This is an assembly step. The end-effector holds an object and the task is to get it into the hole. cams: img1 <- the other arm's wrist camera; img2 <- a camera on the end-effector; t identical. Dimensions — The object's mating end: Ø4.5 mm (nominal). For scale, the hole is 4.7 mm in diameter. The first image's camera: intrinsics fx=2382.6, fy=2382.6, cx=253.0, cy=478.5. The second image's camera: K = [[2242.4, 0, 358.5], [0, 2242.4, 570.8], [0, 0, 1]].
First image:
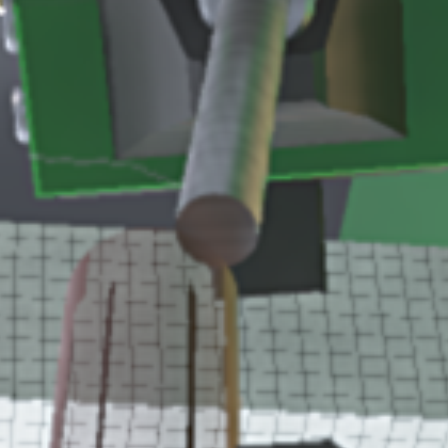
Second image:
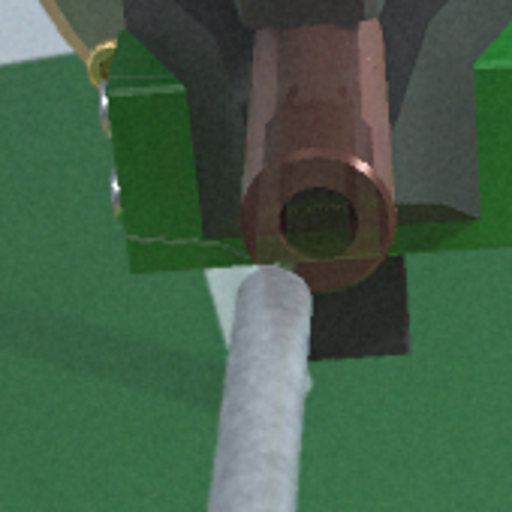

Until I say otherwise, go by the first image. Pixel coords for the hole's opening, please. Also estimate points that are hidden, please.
(152, 302)
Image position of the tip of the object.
(216, 230)
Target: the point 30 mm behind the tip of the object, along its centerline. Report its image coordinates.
(253, 12)
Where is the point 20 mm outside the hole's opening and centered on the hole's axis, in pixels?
(159, 153)
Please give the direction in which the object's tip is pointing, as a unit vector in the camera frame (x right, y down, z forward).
[-0.07, 0.55, -0.83]
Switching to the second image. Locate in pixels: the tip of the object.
(273, 301)
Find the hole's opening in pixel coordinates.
(317, 224)
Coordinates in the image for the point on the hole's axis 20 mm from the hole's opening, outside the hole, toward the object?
(317, 378)
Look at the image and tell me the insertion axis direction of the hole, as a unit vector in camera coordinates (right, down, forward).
[-0.01, -0.52, 0.85]
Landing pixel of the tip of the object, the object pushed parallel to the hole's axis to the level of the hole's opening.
(274, 285)
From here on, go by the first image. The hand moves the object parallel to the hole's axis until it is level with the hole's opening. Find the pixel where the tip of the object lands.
(216, 248)
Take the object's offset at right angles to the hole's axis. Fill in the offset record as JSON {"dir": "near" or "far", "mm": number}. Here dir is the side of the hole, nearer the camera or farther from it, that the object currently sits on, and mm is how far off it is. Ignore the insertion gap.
{"dir": "near", "mm": 3.2}
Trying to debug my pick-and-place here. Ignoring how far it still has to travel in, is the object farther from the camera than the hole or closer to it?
Closer
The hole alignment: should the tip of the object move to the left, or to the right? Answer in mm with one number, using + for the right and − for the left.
-3.3
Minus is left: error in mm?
3.3 mm
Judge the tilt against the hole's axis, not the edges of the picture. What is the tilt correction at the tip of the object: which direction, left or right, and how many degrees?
Right, 5°
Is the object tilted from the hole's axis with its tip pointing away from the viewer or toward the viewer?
away
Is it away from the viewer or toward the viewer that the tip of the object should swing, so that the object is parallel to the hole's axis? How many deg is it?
toward, 3°
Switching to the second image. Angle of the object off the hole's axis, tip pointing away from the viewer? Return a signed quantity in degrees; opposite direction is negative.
-5
